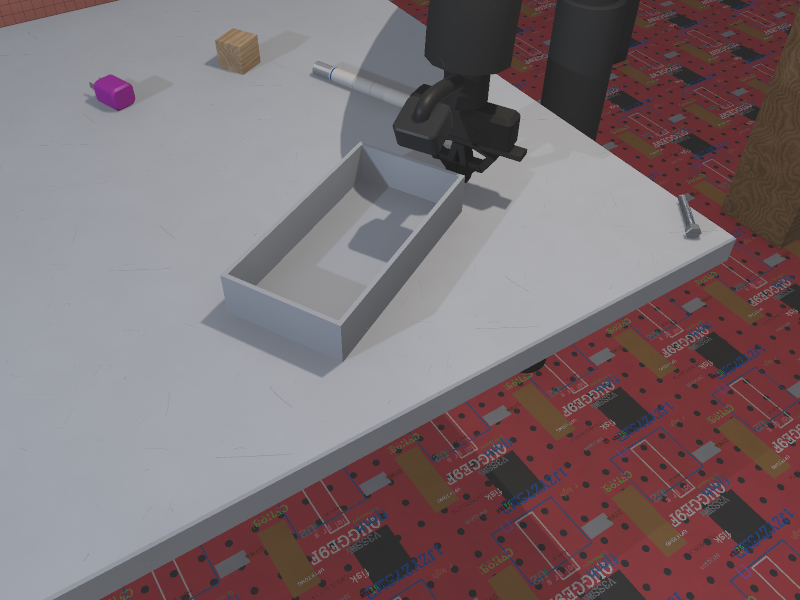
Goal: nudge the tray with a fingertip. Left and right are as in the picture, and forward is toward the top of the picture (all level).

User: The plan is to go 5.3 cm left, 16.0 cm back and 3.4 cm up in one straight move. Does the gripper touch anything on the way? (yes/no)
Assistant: yes
